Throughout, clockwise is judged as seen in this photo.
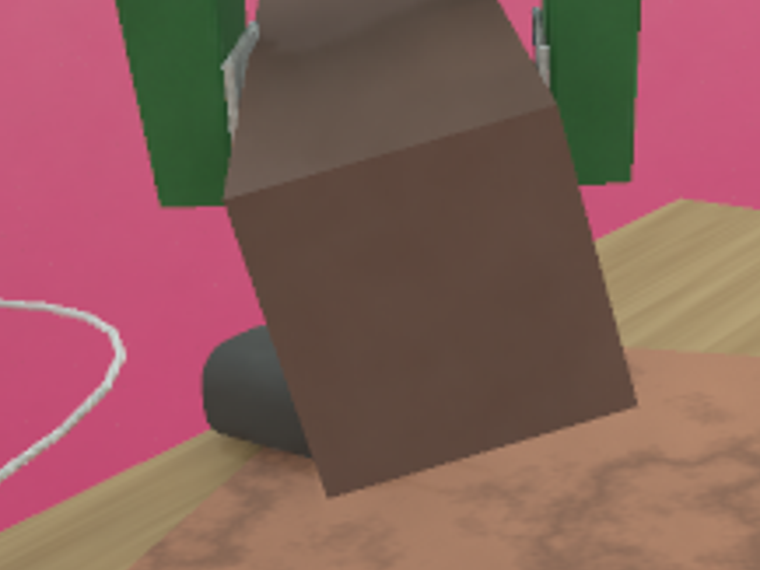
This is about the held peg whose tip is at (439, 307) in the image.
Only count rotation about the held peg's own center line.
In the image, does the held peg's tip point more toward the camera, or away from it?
Toward
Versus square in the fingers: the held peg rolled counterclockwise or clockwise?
Counterclockwise
